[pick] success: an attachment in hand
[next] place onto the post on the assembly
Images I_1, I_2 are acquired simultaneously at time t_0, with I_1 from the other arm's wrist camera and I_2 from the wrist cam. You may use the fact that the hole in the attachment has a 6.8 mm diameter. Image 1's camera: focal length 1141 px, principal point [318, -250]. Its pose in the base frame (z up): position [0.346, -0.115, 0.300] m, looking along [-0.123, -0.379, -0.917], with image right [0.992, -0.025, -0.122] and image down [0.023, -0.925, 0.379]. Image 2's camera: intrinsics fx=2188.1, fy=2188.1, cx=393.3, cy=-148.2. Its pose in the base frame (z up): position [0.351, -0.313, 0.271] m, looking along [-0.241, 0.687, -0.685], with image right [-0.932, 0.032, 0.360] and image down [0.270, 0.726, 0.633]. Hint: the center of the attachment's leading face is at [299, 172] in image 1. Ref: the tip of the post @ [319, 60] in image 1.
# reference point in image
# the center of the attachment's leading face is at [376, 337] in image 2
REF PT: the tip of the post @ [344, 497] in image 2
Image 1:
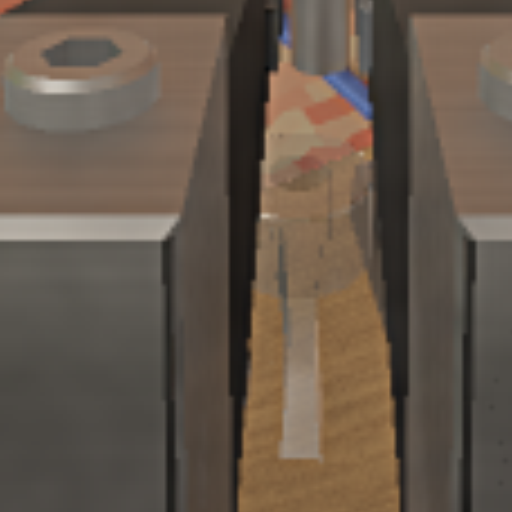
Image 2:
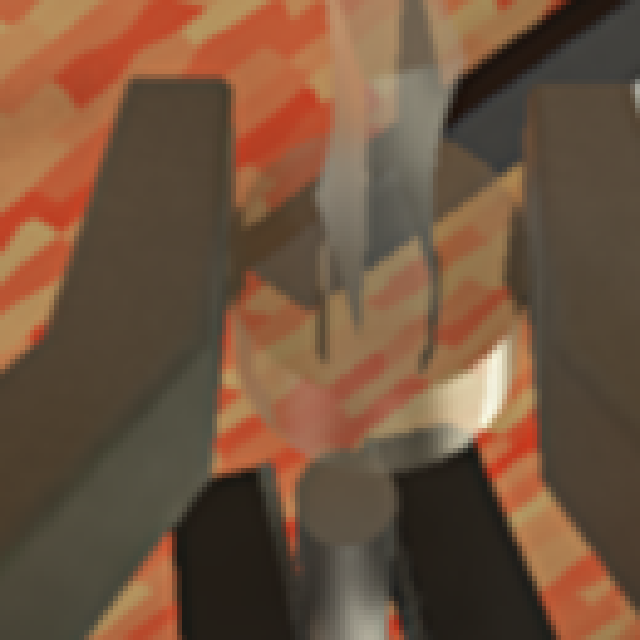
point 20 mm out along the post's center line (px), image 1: [321, 222]
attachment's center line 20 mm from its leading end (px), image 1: [301, 323]
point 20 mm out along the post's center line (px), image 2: [346, 352]
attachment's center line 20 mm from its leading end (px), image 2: [381, 157]
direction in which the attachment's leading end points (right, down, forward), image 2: [-0.02, 0.63, 0.78]
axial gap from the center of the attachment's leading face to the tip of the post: 15 mm
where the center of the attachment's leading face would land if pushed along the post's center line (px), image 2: [372, 449]
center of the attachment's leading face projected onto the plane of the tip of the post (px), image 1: [297, 48]
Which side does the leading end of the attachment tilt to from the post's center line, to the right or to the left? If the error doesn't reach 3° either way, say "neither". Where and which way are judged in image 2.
neither
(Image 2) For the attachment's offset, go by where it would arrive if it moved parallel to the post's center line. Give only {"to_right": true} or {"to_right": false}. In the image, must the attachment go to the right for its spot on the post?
{"to_right": false}
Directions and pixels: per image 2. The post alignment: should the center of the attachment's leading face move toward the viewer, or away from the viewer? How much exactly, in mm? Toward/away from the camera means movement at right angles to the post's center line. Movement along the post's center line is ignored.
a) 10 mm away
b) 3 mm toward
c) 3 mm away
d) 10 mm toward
b
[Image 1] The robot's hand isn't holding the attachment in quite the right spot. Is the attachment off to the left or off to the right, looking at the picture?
It's off to the left.
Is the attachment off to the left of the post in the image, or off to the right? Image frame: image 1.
It's off to the left.
